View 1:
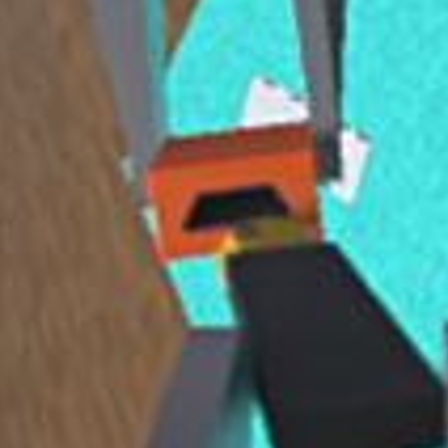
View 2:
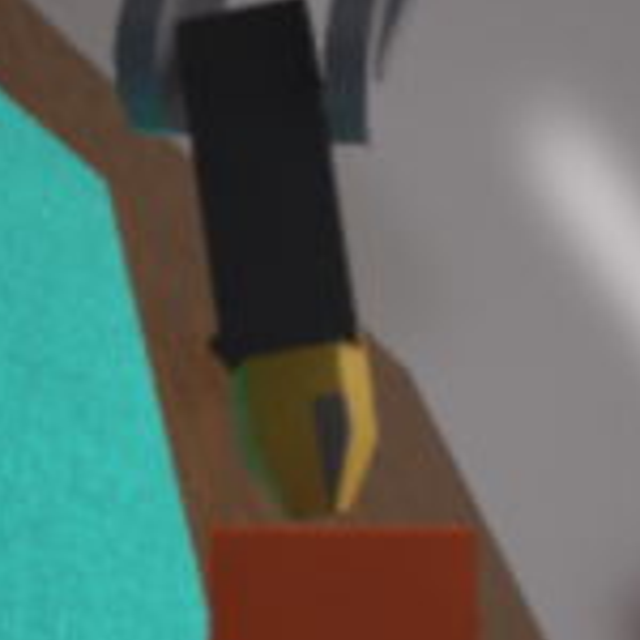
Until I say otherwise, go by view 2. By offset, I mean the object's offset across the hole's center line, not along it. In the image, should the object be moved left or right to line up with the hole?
Right

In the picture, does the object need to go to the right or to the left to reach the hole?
It needs to go to the right.

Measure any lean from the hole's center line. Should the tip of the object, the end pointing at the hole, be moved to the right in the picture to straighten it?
No

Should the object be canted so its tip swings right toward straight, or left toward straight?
Left

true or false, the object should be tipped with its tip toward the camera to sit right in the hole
false

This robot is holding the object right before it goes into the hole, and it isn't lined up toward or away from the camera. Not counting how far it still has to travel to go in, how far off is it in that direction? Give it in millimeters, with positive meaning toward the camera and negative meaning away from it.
-2.6 mm

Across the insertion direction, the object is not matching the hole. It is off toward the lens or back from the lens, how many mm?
Back from the lens, 2.6 mm.

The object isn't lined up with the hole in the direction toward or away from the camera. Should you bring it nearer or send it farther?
Nearer
